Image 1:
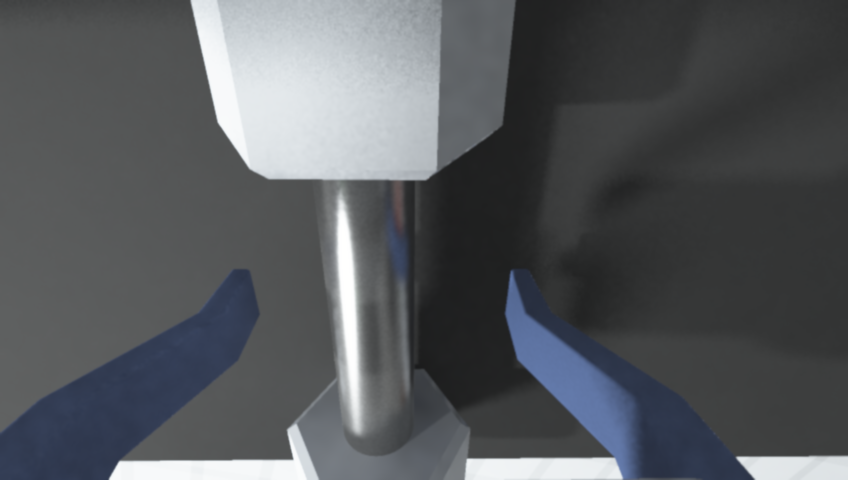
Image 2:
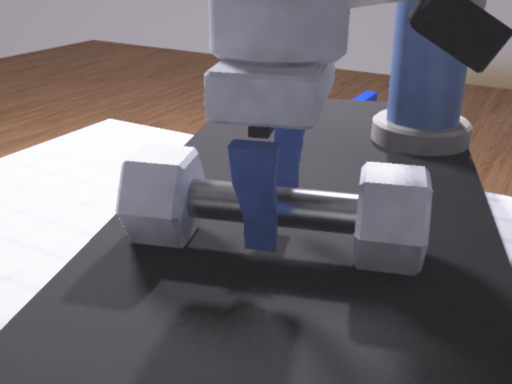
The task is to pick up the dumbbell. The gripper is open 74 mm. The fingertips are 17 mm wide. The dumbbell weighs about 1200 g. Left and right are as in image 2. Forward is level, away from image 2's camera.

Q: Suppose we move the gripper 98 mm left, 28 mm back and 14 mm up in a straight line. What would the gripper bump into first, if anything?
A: The dumbbell
